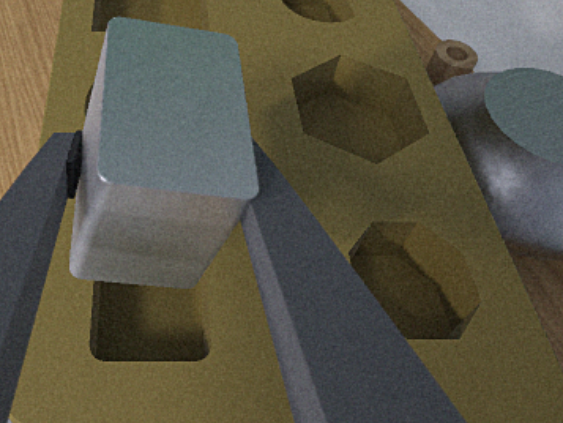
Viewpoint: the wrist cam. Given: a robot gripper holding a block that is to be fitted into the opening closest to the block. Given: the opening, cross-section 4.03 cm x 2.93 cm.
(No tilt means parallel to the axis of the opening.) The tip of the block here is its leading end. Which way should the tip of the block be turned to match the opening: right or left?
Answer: Right
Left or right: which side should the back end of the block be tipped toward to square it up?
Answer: Left
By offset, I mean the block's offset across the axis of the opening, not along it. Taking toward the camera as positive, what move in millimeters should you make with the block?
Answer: 3.2 mm
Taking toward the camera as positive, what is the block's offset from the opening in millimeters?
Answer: -3.2 mm
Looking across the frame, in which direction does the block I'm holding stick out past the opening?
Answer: To the left.
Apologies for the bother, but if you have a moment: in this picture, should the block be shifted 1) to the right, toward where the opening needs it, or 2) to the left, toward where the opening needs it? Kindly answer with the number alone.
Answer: 1
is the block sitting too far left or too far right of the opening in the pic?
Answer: too far left
